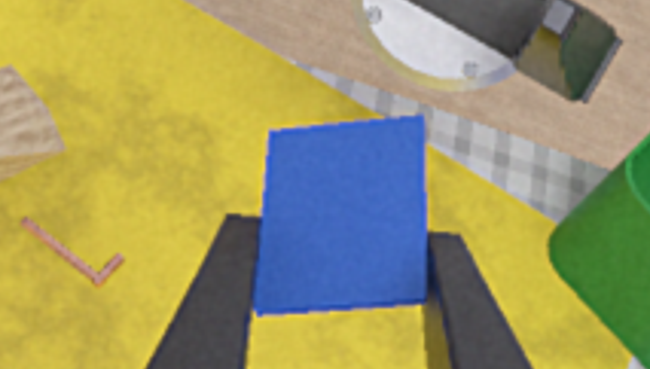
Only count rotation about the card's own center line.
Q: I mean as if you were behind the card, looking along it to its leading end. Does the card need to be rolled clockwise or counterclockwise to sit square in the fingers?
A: clockwise
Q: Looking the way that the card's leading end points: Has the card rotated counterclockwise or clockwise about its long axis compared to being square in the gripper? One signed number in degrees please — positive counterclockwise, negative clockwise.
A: 17
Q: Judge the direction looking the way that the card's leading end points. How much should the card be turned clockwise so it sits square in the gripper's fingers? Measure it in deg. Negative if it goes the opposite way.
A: 17
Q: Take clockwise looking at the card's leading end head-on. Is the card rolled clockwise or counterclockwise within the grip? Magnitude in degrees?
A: clockwise, 17°
